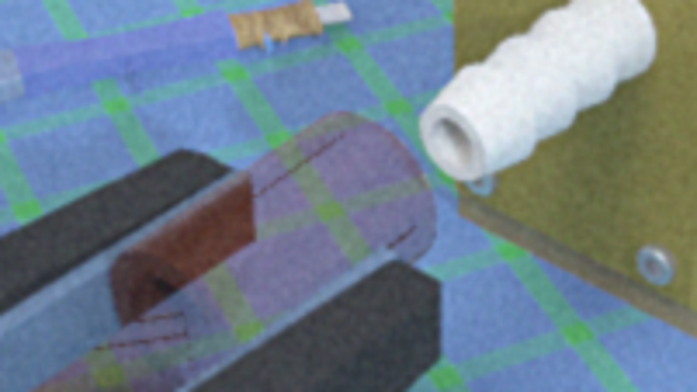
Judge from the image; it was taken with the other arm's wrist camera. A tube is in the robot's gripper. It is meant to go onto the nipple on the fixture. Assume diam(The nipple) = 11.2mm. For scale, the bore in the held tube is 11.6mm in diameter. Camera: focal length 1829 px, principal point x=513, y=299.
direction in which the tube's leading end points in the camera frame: [0.61, -0.52, 0.60]
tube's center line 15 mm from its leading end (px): x=266, y=264
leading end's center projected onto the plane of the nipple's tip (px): x=453, y=130
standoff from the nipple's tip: 12.0 mm
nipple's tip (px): x=452, y=142
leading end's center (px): x=373, y=186
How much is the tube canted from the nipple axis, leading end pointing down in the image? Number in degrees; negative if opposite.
-1
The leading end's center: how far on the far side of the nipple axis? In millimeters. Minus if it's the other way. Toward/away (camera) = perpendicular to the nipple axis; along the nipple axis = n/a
-1.3
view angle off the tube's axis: 55°
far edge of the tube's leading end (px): x=334, y=213
